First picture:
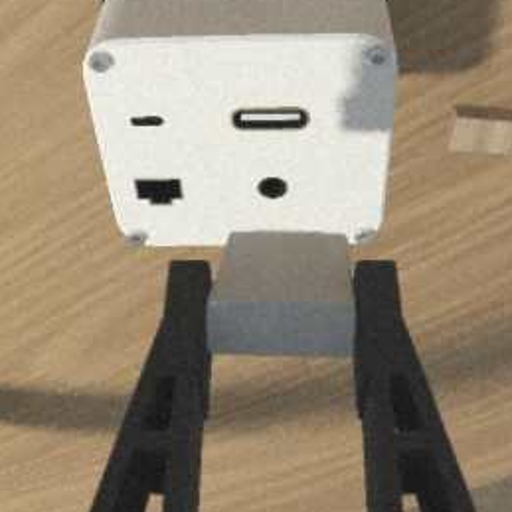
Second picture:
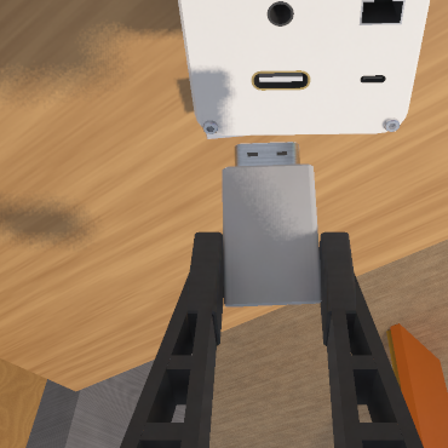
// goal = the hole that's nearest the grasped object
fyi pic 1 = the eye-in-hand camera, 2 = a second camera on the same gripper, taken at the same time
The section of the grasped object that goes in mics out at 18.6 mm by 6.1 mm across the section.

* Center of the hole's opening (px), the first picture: (270, 119)
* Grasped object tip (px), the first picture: (289, 242)
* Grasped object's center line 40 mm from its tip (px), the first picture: (281, 319)
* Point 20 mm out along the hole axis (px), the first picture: (269, 172)
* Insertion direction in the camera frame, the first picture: [0.00, -0.69, 0.72]
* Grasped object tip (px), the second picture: (266, 146)
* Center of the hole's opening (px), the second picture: (280, 80)
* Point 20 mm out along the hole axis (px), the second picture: (281, 115)
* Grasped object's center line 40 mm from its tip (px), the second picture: (272, 287)
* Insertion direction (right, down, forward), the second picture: [0.00, -0.69, 0.72]
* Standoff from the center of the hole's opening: 39 mm
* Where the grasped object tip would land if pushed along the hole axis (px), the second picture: (267, 72)
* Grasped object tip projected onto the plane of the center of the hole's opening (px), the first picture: (288, 129)
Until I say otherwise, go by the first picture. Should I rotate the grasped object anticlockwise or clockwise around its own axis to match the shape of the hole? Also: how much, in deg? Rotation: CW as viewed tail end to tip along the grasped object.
Anticlockwise, 1.0°
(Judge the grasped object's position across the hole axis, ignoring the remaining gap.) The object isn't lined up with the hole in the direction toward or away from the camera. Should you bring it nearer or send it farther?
Nearer
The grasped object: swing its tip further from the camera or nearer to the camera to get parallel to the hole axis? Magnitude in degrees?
Nearer, 28.6°
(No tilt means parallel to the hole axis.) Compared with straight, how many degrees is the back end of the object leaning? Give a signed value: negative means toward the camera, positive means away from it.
-28.6°
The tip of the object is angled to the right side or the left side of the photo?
It is angled to the right side.
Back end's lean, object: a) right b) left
b
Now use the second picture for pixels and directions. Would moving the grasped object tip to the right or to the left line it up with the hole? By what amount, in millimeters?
Right, 5 mm
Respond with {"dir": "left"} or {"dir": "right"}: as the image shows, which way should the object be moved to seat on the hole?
{"dir": "right"}
